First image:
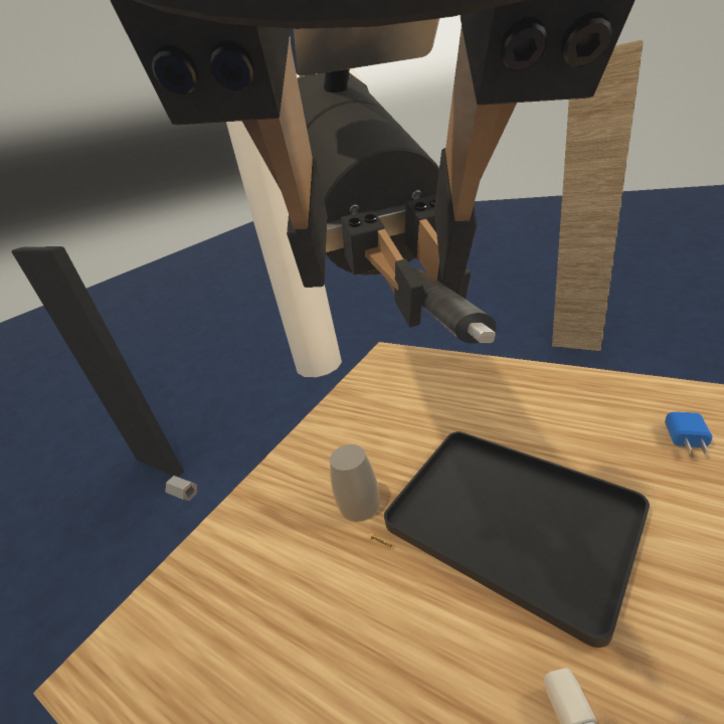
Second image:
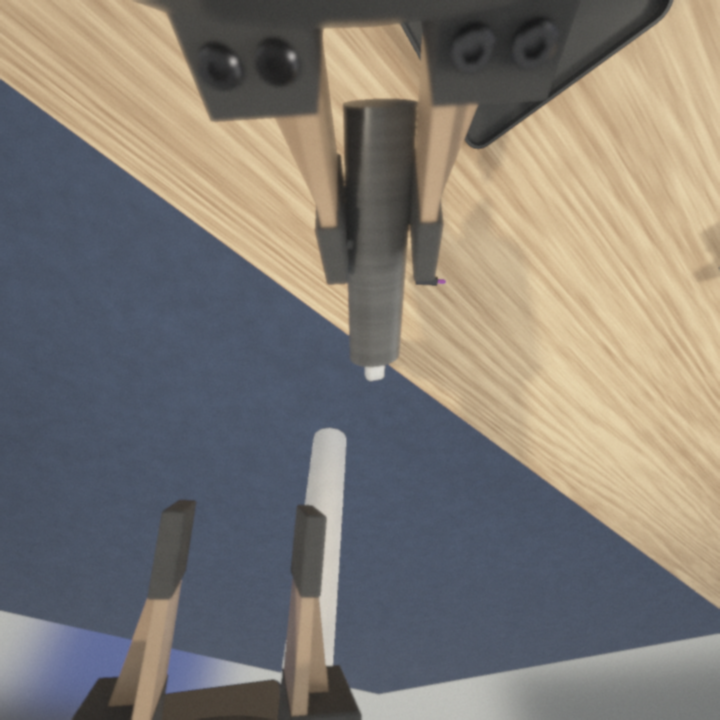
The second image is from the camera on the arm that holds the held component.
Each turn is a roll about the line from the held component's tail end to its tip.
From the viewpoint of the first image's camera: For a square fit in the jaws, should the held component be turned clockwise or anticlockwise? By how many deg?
16° anticlockwise
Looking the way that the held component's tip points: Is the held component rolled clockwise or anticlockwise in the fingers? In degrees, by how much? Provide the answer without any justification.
16° anticlockwise
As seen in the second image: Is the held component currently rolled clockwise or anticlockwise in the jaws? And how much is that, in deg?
16° anticlockwise
